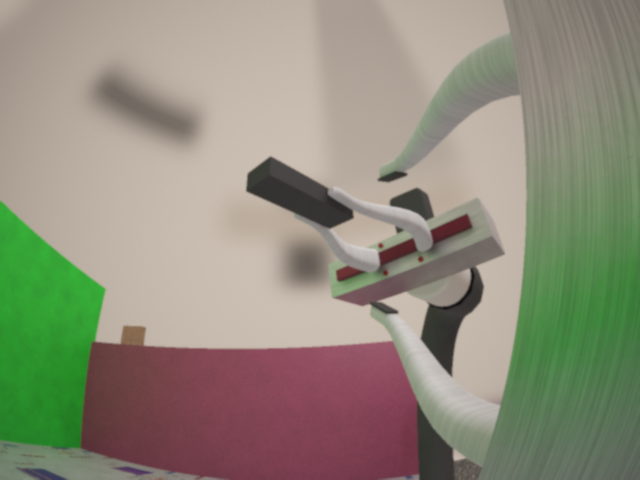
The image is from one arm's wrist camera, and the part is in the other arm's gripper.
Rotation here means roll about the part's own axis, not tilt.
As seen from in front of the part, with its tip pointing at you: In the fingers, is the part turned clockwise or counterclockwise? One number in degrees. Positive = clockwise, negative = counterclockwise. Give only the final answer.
+4
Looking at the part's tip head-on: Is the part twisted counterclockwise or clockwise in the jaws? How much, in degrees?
4 deg clockwise
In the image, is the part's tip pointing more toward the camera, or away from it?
Toward
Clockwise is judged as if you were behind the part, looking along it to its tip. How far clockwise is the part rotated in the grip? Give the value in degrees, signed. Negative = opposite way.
-4
